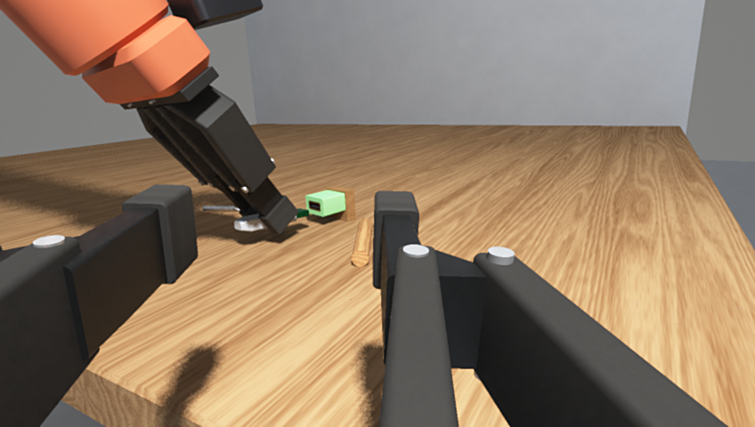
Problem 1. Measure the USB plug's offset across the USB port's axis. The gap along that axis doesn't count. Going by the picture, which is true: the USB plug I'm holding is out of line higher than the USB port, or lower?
lower

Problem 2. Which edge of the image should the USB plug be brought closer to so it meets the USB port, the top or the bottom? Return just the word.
top

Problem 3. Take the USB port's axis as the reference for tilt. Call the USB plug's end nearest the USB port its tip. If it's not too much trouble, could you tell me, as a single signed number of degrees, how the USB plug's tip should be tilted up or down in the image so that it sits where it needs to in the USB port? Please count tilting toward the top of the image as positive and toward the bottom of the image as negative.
+3°

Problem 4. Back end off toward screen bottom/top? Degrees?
Toward screen top, 3°
